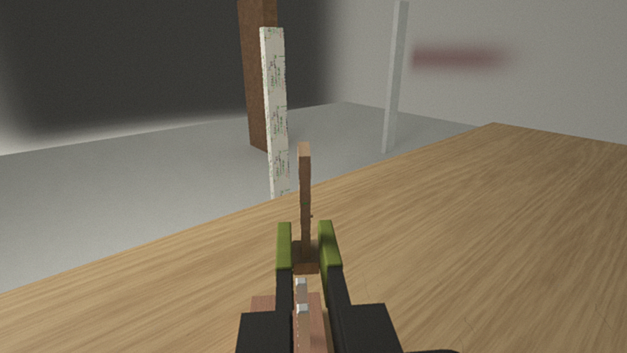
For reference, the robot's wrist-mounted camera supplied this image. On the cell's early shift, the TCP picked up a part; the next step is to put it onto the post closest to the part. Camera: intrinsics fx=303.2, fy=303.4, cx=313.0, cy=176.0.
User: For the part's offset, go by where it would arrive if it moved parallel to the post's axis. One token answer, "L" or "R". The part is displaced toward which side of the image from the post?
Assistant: R

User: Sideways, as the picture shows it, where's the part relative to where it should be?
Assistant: Too far right
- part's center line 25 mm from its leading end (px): (305, 235)
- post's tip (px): (303, 307)

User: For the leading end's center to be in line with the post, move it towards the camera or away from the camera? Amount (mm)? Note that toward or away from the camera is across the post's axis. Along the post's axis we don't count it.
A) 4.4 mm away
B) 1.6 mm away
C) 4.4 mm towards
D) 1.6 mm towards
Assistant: C

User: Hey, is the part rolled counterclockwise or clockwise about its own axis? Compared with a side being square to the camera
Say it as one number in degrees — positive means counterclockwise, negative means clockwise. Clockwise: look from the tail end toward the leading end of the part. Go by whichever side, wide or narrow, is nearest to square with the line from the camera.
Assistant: 2

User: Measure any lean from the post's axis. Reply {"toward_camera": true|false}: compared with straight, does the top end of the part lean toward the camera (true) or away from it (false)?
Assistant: {"toward_camera": true}

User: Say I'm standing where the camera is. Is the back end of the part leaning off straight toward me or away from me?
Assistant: Toward
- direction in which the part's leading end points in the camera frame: [-0.01, 0.72, 0.69]
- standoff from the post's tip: 26.8 mm
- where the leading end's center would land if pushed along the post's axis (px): (306, 300)
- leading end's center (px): (305, 263)

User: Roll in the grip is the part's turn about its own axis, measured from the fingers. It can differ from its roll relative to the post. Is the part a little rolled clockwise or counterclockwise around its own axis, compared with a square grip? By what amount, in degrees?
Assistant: 1° clockwise
